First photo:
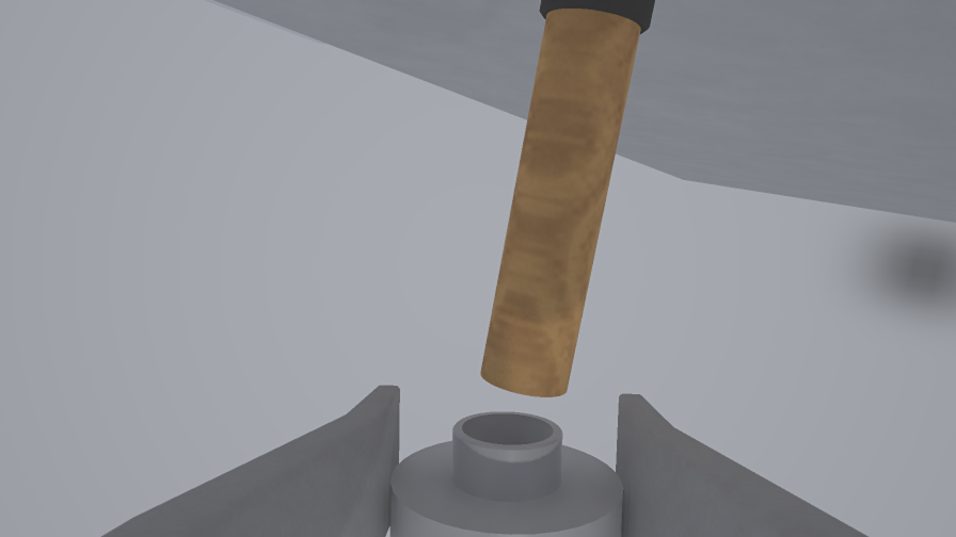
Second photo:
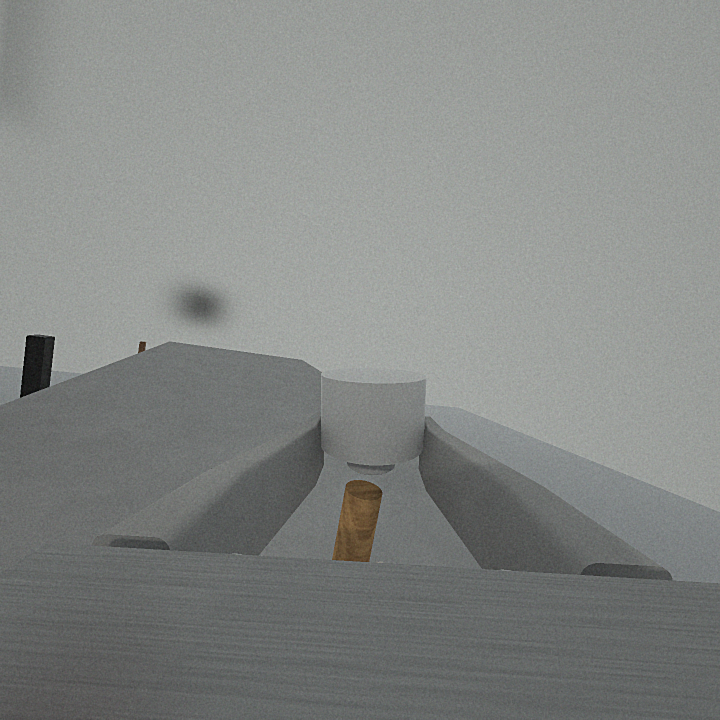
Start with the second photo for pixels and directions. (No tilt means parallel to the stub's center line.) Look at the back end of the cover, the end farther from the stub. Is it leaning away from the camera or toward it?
Toward it
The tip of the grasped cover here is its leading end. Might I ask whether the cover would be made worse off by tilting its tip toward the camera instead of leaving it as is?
No
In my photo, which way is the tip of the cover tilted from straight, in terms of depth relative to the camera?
Away from the camera
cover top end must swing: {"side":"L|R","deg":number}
{"side":"R","deg":8.8}
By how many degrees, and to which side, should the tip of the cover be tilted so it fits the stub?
8.8° to the left
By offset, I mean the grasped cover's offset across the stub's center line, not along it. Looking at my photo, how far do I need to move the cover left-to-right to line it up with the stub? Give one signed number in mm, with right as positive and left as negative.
-0.8 mm
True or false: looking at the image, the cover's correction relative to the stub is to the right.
False
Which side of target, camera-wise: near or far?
Far.
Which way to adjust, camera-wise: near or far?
Near.
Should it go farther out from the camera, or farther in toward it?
Farther in toward the camera, 2.7 mm.
